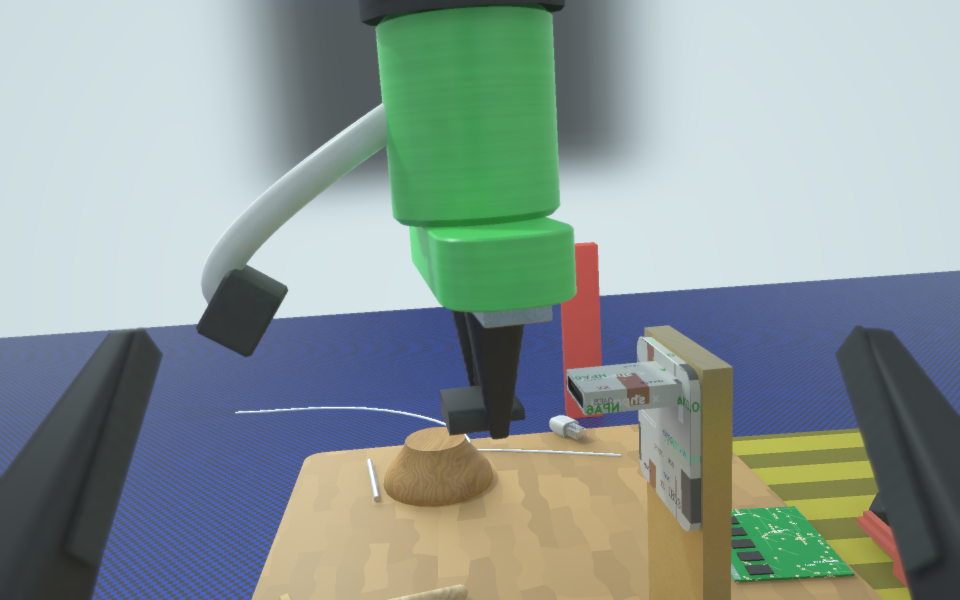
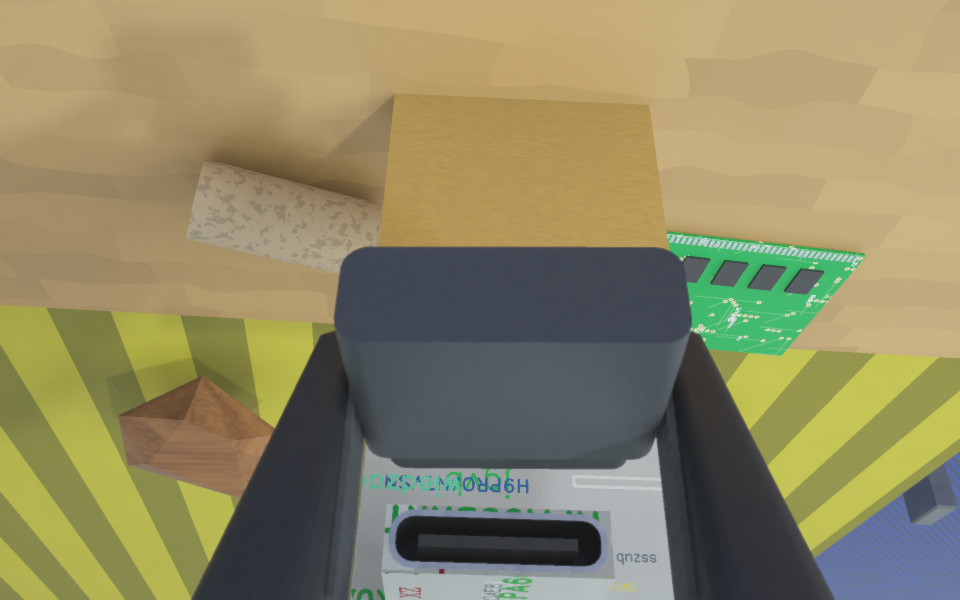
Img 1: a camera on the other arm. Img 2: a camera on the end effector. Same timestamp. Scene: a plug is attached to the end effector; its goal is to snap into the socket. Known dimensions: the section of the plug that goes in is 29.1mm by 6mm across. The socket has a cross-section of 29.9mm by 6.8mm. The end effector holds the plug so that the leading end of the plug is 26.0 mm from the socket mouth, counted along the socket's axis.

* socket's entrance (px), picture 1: (575,391)
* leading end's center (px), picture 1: (517,403)
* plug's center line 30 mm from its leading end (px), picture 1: (450,411)
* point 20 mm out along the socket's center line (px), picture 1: (530,395)
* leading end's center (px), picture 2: (508,446)
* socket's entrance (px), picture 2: (498,540)
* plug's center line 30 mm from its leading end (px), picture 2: (511,308)
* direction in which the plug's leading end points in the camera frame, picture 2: [0.02, 0.57, 0.82]
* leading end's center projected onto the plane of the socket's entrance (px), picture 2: (495,523)
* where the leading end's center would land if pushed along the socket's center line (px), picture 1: (575,397)
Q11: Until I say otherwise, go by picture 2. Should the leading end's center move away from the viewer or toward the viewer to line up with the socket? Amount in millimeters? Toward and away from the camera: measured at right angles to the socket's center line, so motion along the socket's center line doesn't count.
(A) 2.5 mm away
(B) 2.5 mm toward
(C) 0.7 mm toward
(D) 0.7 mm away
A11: B
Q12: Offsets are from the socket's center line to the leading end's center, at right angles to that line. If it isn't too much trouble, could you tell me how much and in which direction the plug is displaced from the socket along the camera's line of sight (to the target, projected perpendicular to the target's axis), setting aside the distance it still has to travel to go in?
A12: 2.5 mm away from the camera
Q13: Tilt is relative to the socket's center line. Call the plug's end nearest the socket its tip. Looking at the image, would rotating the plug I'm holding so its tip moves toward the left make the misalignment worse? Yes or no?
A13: No
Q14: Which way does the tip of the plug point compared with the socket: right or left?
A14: Right
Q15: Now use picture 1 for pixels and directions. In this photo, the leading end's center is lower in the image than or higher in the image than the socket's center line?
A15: lower
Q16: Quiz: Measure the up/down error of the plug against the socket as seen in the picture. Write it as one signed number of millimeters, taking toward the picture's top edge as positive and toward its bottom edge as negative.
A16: -2.6 mm
